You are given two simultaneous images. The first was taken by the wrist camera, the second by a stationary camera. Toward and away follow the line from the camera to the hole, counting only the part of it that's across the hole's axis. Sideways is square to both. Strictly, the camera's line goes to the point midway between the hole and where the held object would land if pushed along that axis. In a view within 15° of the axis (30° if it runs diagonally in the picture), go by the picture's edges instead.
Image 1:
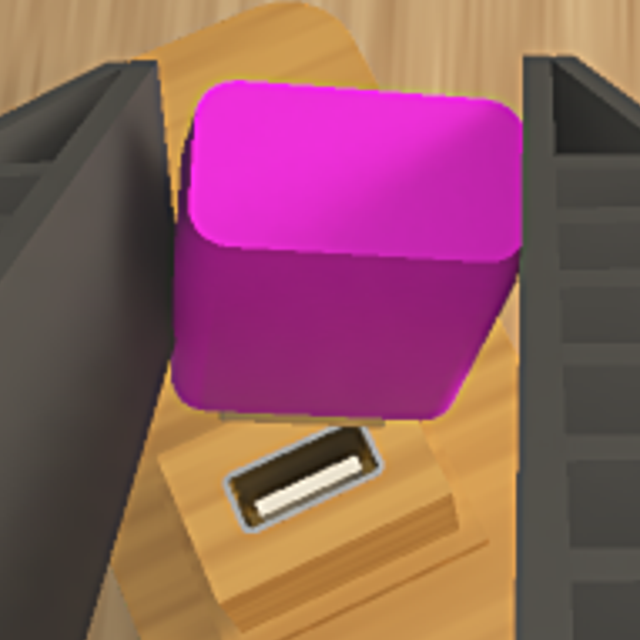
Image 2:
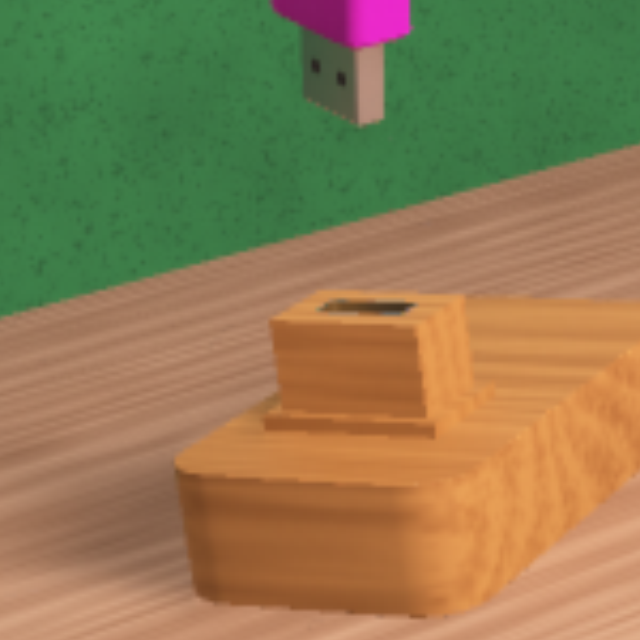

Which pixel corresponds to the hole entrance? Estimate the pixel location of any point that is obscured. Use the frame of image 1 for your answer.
(303, 474)
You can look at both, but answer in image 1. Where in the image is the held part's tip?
(303, 395)
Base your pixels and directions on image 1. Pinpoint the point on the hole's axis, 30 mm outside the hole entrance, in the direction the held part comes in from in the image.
(250, 361)
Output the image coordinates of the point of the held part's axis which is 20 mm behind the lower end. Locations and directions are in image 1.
(326, 306)
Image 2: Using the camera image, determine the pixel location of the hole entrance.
(367, 307)
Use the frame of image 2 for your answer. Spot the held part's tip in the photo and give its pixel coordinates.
(343, 109)
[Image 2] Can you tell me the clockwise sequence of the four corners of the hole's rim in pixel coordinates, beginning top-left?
(317, 311), (334, 300), (416, 303), (399, 314)
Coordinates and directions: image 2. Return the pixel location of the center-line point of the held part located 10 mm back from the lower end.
(341, 37)
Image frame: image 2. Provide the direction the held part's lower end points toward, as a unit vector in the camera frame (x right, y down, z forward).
[-0.07, 0.86, 0.51]
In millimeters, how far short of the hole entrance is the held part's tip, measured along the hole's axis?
28.2 mm
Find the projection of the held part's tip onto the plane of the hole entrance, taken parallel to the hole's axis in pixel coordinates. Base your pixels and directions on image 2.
(371, 315)
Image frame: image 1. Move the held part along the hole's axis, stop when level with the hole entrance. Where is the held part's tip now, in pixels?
(344, 497)
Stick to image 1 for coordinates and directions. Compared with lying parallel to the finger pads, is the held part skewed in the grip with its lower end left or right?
Left
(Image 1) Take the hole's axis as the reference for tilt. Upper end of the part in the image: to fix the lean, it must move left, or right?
left
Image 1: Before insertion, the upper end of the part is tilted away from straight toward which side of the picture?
Right
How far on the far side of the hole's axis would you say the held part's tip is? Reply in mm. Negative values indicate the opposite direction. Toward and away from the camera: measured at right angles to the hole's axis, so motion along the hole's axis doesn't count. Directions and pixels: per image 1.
-3.4
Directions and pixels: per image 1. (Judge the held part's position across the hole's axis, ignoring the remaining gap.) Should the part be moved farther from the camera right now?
Yes
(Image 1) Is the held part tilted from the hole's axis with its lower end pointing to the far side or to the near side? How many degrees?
Far side, 6°
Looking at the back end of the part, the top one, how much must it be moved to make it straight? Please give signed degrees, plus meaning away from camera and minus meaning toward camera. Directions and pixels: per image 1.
+6°
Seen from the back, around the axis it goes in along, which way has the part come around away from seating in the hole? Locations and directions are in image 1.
Clockwise
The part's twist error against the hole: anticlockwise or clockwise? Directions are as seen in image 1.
The twist error is clockwise.
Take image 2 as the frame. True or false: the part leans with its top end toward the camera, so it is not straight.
True
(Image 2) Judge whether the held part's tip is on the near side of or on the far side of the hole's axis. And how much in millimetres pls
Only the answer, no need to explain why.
Near side, 4.2 mm
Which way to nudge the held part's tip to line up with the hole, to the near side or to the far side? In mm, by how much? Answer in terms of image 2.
Far side, 4.2 mm
